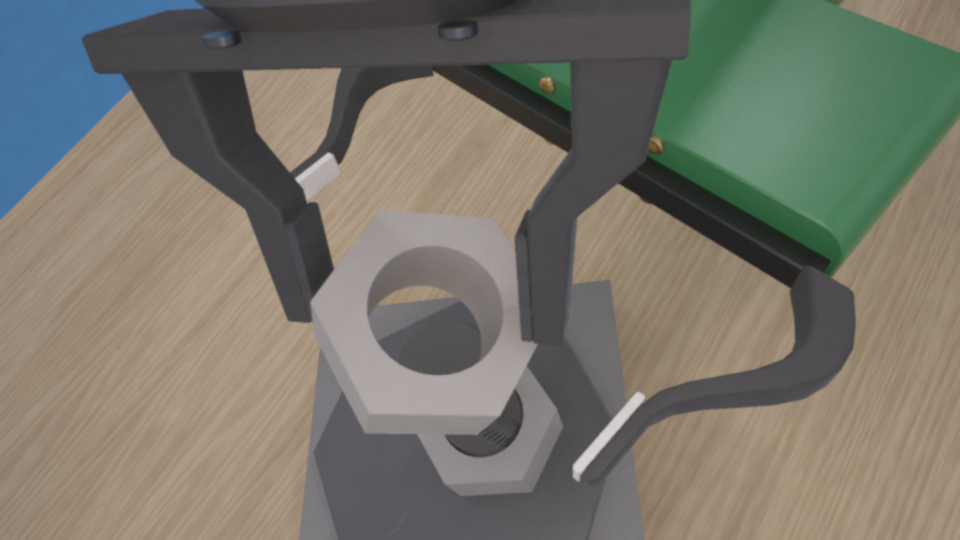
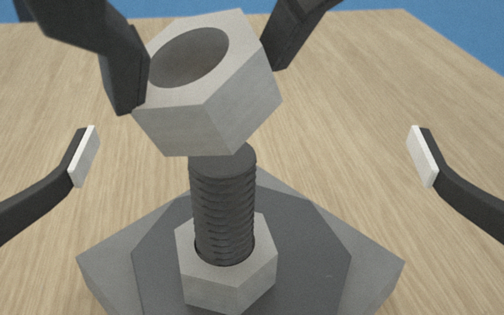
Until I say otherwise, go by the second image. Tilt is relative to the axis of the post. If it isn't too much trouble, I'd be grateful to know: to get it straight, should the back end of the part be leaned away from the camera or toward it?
Away
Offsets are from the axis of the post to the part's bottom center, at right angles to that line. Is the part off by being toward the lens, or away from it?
Away from the lens, 1.1 mm.
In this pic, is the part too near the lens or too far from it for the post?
Too far
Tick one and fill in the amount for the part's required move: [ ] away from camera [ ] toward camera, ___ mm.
Toward camera, 1.1 mm
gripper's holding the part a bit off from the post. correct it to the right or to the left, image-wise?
to the right
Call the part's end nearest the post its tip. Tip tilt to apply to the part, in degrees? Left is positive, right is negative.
+21°
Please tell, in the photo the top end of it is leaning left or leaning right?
left
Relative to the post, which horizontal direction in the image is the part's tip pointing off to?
Right
